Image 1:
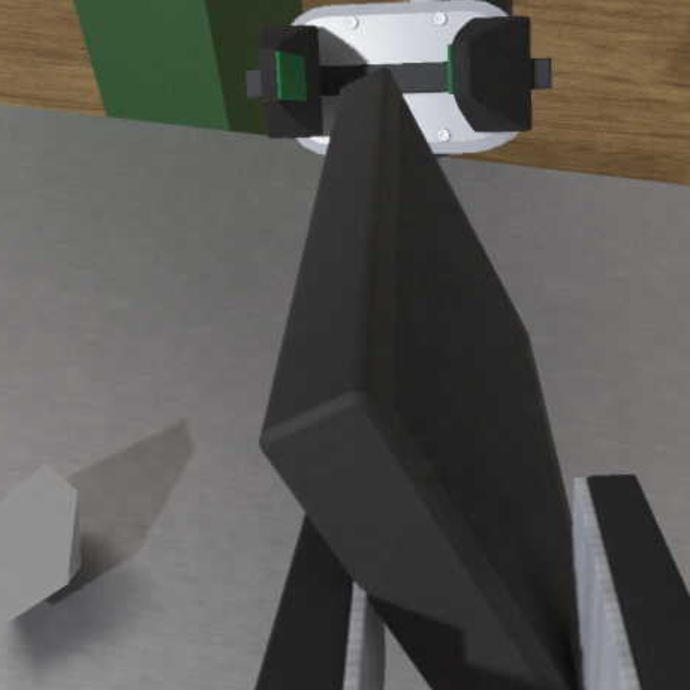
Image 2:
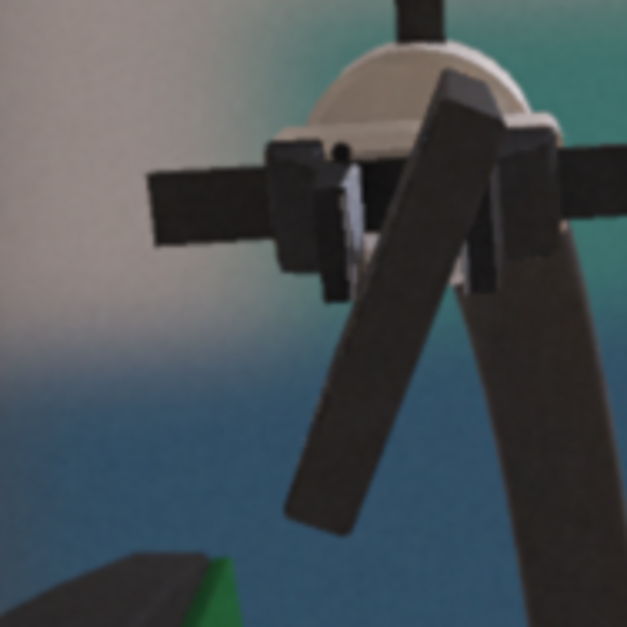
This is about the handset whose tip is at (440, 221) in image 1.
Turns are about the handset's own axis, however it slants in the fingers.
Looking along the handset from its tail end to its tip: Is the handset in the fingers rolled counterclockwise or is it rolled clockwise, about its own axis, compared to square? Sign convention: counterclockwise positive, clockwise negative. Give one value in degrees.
25
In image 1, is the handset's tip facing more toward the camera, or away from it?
away
